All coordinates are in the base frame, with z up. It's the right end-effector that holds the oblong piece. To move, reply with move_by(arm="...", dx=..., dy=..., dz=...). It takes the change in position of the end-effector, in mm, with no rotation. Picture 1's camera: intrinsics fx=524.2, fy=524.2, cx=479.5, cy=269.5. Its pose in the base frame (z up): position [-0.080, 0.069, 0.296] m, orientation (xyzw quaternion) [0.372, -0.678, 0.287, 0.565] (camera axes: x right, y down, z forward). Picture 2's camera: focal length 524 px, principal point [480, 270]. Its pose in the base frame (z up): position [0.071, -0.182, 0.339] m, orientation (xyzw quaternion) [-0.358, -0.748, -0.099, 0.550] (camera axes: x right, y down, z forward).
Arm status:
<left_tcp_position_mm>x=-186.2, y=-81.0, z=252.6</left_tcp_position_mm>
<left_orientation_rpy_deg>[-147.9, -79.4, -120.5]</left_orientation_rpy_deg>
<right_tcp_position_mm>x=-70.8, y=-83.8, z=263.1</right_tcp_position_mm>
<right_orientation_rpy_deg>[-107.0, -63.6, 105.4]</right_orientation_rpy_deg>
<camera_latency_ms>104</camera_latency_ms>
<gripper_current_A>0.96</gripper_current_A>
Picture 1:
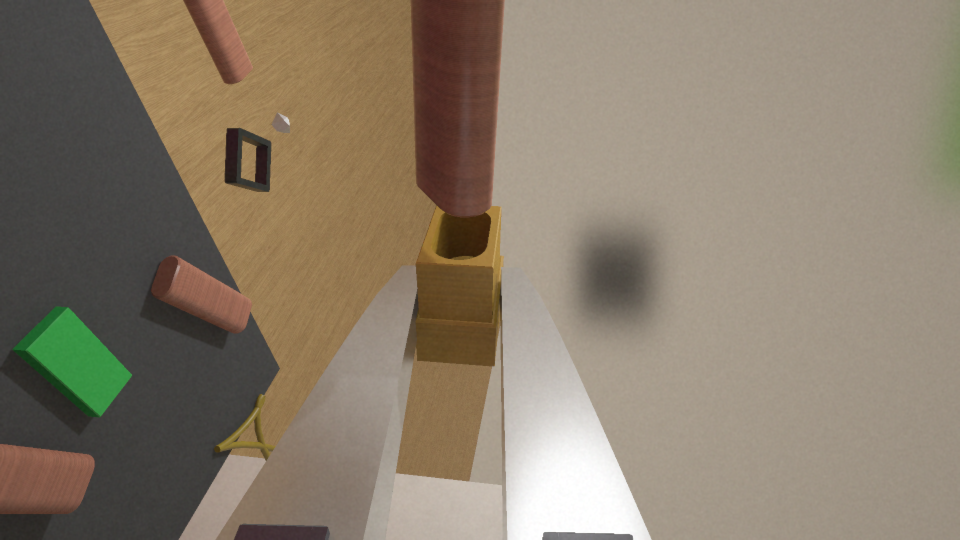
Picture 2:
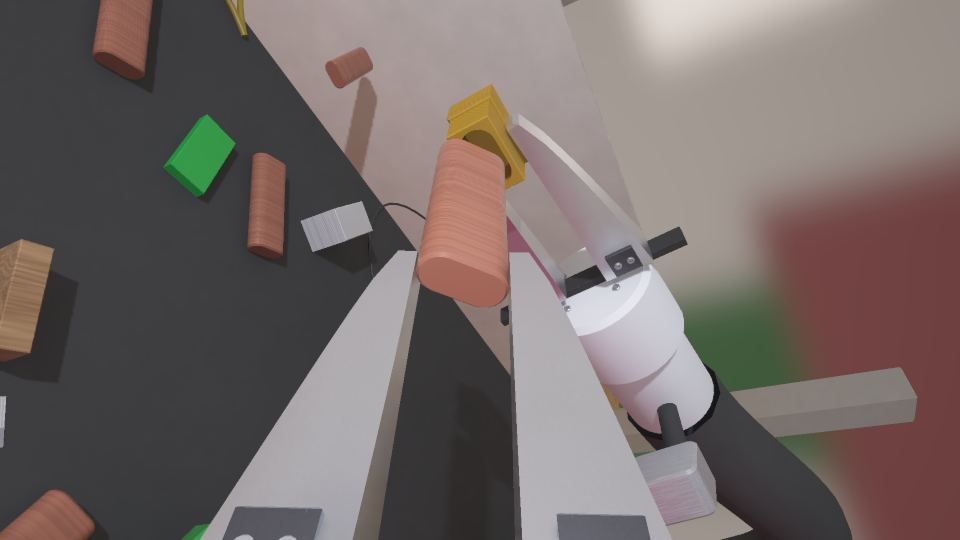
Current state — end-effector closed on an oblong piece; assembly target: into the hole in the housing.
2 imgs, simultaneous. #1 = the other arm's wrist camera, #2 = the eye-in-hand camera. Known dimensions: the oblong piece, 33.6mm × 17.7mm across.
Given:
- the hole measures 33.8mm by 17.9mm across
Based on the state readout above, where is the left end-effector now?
x=-186.2, y=-81.0, z=252.6
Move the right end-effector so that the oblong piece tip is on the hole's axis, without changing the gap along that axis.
move_by(arm="right", dx=-0.4, dy=6.3, dz=4.5)
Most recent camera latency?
104 ms
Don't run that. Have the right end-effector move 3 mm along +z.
move_by(arm="right", dx=0.0, dy=0.0, dz=3.0)
